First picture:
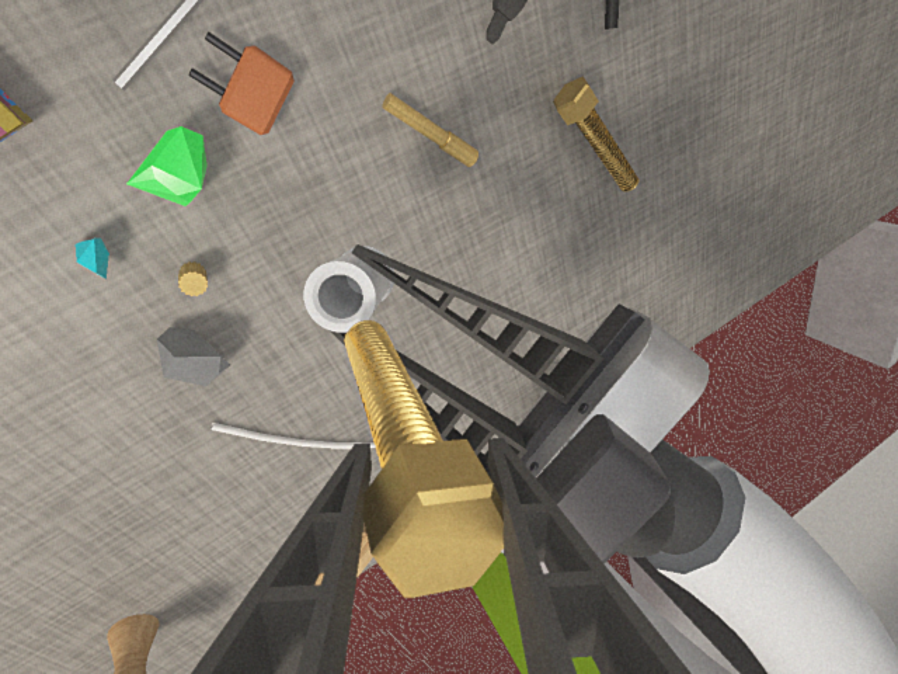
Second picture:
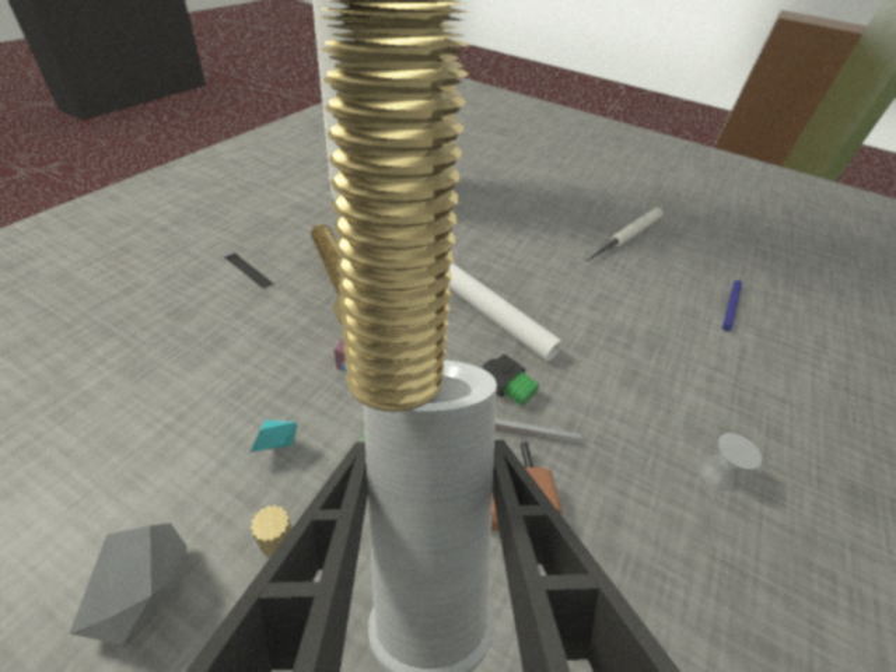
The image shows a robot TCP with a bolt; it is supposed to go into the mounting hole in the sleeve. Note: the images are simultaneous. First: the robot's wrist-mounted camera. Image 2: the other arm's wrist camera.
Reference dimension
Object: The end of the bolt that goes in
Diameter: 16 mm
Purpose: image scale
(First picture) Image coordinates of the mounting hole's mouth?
[339, 297]
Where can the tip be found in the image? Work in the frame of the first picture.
[366, 339]
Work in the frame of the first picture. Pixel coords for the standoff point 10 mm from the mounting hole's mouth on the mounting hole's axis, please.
[333, 302]
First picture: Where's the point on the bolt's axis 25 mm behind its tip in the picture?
[378, 368]
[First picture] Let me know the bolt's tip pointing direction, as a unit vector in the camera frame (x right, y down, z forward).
[-0.31, -0.38, 0.87]
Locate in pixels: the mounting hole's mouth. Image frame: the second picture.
[429, 381]
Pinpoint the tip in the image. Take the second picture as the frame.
[395, 381]
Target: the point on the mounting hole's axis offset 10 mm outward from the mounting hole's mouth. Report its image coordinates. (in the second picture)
[429, 334]
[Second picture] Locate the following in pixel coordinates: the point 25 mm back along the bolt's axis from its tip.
[395, 239]
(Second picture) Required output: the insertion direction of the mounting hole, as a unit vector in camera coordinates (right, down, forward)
[0.00, 0.96, 0.29]
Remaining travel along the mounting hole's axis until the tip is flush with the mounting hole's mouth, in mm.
7.1 mm
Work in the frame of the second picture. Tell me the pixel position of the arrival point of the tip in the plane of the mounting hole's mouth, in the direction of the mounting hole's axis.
[396, 419]
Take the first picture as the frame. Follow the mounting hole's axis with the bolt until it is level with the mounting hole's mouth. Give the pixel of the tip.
[369, 334]
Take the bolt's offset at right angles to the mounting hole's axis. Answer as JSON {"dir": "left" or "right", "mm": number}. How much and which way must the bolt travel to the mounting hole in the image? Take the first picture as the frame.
{"dir": "left", "mm": 10.4}
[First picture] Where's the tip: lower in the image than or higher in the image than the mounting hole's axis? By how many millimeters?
14.3 mm lower
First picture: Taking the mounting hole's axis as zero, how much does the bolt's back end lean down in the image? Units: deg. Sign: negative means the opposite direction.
9
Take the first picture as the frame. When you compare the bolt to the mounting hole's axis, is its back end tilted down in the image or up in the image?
down
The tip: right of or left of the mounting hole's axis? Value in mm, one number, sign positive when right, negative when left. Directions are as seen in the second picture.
-6.2
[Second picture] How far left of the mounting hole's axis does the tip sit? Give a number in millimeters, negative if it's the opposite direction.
6.2
